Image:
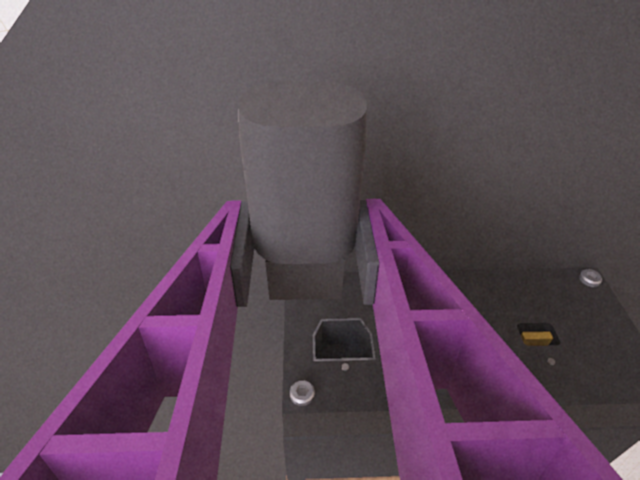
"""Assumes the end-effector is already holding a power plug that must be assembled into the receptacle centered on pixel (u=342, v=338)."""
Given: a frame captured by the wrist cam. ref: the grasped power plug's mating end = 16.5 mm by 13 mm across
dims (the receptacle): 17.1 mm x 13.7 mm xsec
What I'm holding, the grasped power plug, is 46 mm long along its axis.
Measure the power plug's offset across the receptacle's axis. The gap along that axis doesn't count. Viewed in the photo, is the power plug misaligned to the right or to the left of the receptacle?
Left
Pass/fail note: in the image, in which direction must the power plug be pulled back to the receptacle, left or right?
Right
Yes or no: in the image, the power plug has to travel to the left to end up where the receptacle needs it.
No
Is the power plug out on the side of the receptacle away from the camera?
No
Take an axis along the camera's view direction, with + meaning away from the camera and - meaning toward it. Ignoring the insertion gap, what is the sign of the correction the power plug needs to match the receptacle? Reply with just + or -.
+
